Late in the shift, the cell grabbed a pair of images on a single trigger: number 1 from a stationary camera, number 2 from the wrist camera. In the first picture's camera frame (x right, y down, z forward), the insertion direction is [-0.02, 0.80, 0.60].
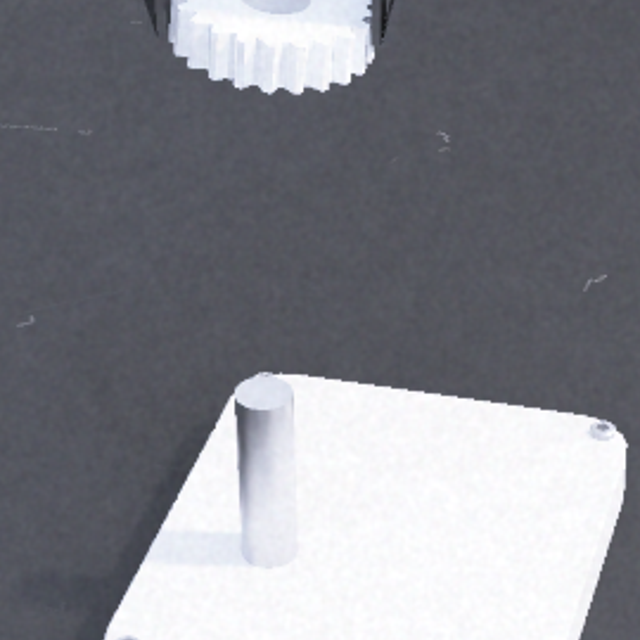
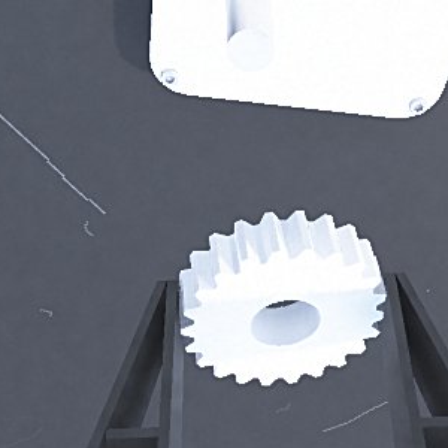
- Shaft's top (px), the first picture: (264, 392)
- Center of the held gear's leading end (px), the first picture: (271, 43)
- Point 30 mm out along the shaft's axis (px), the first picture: (258, 243)
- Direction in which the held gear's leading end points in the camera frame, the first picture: [-0.13, 0.79, 0.60]
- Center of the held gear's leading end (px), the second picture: (277, 285)
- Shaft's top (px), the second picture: (250, 51)
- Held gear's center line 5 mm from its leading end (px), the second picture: (282, 308)
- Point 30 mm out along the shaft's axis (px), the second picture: (254, 145)
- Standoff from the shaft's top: 66 mm
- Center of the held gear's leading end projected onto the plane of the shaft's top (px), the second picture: (264, 44)
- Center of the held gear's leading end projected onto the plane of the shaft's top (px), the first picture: (282, 389)
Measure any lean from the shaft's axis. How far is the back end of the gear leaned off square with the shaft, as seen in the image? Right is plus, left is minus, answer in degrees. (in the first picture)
6°
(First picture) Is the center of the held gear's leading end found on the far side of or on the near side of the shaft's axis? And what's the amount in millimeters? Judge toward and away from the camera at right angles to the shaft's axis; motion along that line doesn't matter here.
Far side, 1 mm
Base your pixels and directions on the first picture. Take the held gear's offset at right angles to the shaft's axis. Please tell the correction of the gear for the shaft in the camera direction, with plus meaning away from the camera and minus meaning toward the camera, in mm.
-1 mm
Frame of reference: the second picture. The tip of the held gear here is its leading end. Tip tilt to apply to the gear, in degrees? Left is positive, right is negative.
-6°
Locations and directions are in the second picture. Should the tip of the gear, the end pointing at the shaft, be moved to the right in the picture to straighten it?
Yes
